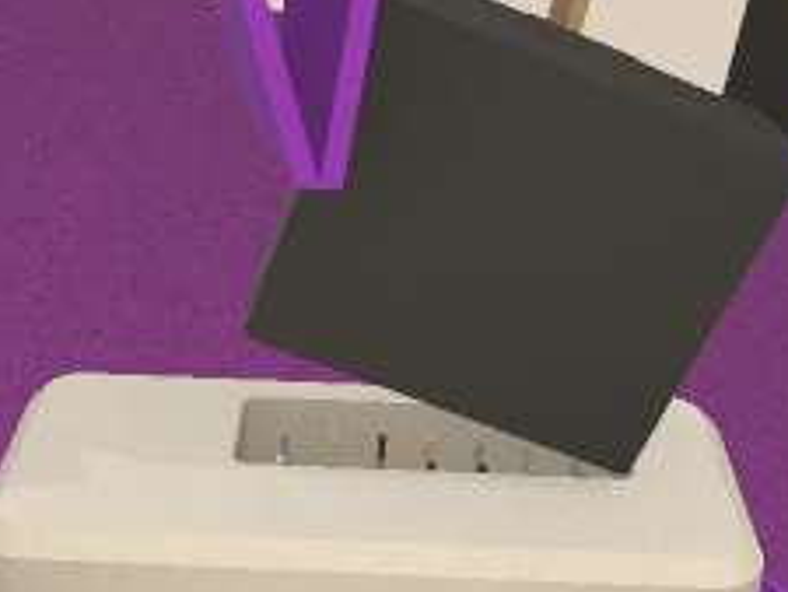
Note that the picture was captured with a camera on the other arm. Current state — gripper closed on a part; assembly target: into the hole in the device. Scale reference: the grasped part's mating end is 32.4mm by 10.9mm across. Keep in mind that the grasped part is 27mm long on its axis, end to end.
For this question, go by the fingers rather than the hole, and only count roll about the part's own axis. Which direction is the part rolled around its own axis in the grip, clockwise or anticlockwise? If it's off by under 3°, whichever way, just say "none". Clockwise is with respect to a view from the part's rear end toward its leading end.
Clockwise
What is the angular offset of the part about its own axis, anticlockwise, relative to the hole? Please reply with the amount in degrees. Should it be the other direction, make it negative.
0
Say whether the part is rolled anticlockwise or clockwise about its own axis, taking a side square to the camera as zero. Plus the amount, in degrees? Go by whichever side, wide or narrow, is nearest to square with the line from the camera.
Anticlockwise, 13°
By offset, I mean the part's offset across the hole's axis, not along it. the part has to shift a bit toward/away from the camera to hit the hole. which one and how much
away, 2.5 mm
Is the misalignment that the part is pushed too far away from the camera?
No
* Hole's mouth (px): (432, 436)
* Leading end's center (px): (438, 377)
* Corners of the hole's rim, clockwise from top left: (244, 396), (620, 411), (637, 480), (231, 462)
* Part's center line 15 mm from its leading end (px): (519, 213)
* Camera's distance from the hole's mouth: 12.4 cm
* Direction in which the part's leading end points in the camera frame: [-0.37, 0.79, 0.49]
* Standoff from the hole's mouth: 0.0069 m
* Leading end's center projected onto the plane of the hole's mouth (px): (433, 451)
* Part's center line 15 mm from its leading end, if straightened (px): (450, 199)
